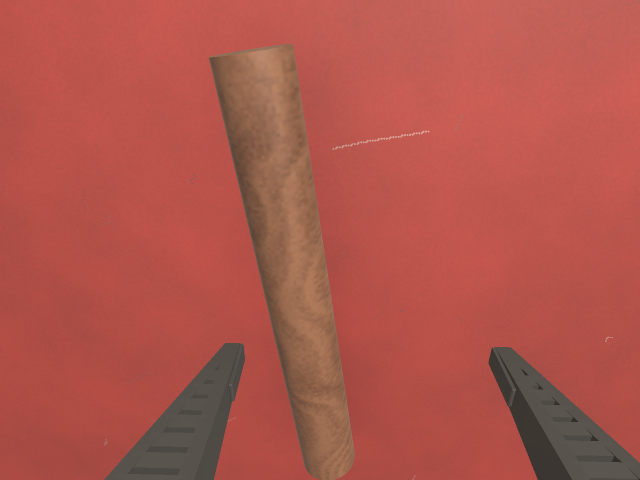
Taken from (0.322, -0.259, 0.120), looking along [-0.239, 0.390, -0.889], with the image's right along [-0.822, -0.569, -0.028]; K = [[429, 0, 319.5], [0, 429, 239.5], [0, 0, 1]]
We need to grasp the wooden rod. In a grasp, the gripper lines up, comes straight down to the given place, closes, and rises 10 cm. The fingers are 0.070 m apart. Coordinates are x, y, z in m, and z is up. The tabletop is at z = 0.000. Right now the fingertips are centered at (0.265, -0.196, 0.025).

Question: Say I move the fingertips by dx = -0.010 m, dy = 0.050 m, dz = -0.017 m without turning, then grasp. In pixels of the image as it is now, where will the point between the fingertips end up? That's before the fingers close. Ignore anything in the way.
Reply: (302, 416)

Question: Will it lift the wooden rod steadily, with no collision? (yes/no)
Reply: yes
